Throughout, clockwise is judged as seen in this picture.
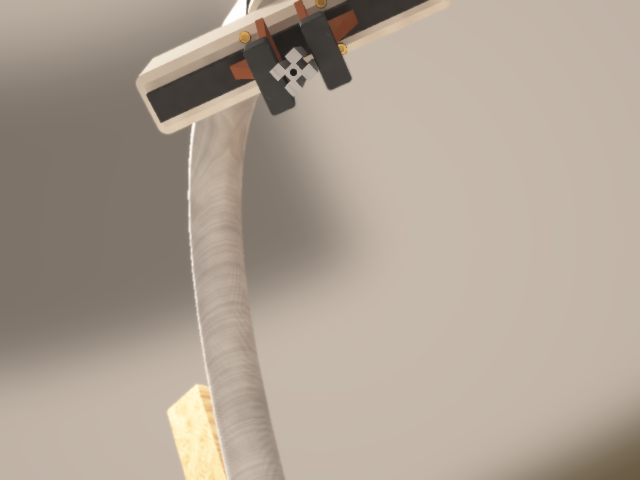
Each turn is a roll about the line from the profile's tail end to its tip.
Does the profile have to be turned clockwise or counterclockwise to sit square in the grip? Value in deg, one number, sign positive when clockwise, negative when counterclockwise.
+20

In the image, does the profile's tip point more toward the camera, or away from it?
Toward
